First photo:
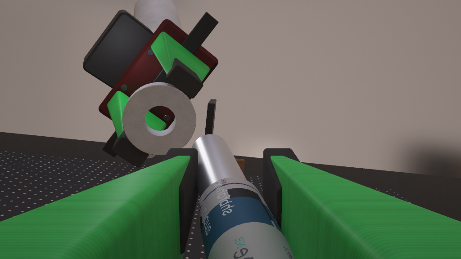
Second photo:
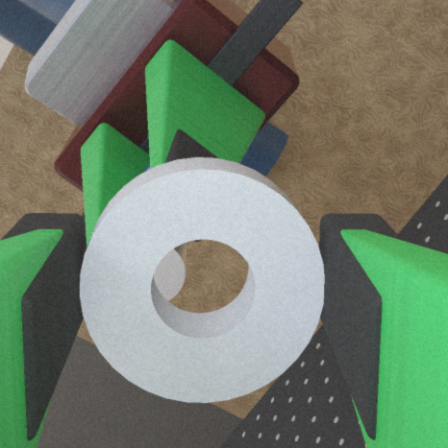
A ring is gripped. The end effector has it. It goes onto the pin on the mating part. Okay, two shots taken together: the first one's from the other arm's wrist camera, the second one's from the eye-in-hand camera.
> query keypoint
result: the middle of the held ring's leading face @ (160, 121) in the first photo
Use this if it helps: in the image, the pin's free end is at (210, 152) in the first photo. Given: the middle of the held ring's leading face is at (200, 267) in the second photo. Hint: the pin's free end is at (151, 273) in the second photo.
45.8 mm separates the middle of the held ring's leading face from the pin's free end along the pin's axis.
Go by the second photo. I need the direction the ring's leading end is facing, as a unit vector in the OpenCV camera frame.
[-0.05, -0.19, 0.98]

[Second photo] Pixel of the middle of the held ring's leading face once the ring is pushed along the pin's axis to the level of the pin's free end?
(200, 202)

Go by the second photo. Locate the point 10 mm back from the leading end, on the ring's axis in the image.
(203, 288)

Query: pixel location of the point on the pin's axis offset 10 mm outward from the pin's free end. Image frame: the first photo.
(207, 144)

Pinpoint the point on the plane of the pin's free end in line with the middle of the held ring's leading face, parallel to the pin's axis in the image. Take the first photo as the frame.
(159, 151)

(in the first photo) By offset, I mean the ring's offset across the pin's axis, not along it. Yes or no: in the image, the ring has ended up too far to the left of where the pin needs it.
Yes

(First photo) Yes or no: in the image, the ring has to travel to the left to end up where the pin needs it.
No

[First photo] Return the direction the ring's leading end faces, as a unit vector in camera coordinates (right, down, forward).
[0.20, 0.25, -0.95]

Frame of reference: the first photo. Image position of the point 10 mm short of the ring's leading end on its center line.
(159, 116)

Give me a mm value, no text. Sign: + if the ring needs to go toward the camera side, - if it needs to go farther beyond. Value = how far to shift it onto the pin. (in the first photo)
-4.3

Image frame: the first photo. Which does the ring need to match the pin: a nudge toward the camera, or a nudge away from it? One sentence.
It needs a nudge away from the camera.

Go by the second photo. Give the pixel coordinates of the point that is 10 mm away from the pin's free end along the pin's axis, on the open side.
(148, 288)

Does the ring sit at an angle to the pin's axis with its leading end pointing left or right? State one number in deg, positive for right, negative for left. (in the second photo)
-2

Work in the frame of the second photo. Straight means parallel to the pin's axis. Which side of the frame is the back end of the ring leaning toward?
Right

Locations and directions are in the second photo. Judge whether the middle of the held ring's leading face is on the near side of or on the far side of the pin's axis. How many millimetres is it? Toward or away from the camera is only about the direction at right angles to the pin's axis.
near side, 17.5 mm
